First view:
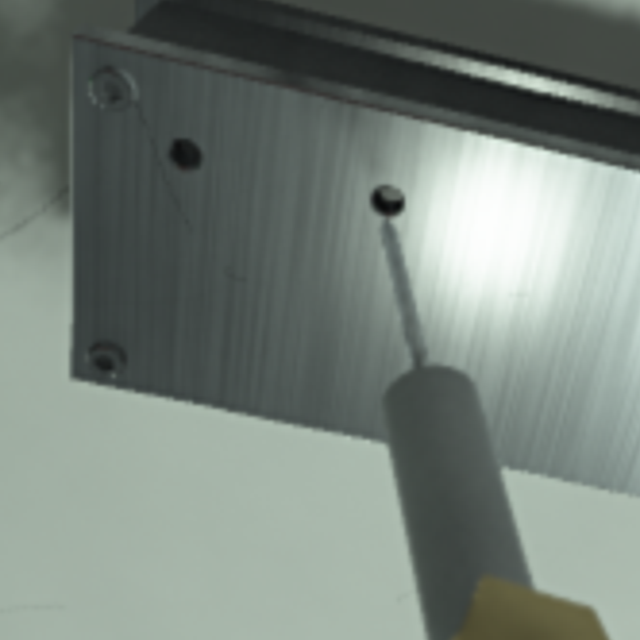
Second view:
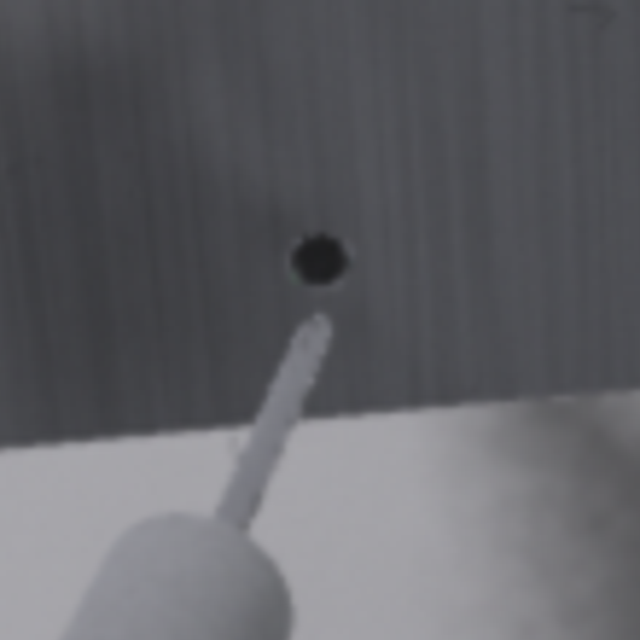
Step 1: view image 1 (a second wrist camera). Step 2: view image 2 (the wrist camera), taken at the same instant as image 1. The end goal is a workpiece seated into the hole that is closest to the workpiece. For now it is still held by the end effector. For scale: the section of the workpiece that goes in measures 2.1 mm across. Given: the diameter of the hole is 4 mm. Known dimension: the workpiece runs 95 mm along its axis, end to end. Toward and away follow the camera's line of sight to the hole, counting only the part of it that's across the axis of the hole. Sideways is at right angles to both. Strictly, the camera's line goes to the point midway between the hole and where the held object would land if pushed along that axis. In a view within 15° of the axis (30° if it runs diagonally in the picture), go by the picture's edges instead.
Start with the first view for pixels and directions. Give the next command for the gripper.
Swing the workpiece's back end 18° left, pivoting on its tip. Shift the workpiece 0.9 mm farther from the camera. Then push it straight in.
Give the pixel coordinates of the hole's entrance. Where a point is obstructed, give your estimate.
(387,201)
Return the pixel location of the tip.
(385,217)
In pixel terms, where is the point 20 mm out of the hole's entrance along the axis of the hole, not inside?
(359,273)
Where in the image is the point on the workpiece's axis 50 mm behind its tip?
(451,489)
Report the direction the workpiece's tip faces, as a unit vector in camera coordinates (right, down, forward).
[-0.26, -0.65, 0.72]
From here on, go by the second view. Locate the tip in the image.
(324,315)
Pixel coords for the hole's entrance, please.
(320,262)
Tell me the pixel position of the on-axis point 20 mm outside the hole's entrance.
(363,406)
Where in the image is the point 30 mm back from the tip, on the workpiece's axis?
(223,538)
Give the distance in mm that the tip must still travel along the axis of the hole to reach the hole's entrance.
6.2 mm
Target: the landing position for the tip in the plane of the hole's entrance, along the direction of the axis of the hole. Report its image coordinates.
(312,274)
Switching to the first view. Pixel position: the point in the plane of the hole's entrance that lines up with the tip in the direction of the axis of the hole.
(393,196)
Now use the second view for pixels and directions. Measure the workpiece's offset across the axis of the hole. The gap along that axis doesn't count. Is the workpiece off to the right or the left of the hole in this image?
The left
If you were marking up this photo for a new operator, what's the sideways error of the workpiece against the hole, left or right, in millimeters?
Left, 0.7 mm
